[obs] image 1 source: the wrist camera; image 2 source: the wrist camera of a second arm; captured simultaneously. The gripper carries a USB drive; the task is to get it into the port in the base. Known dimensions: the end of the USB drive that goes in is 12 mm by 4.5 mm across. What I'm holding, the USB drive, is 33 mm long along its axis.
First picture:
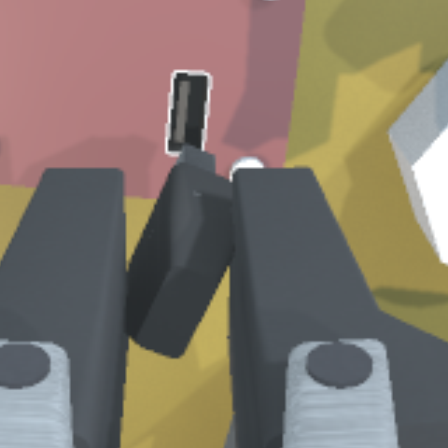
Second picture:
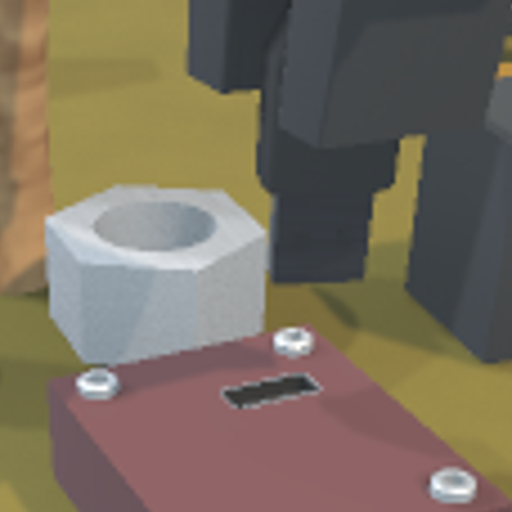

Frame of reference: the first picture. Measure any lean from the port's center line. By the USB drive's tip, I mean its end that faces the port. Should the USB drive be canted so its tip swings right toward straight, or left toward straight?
Left
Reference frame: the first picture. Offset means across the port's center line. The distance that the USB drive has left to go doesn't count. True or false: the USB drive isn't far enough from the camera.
False
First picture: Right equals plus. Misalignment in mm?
-1.2 mm
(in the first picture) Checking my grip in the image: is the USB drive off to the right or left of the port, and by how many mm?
Left, 1.2 mm
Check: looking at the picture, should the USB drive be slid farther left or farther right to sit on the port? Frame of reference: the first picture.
Farther right
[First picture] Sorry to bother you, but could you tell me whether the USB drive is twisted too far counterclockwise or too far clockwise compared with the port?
Clockwise
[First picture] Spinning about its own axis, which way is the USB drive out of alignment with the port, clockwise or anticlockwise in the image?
It's out clockwise.
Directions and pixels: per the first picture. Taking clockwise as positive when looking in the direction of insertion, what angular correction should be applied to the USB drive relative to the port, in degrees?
-17°
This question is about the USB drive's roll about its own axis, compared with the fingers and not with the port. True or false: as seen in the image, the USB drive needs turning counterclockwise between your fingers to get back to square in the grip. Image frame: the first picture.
True
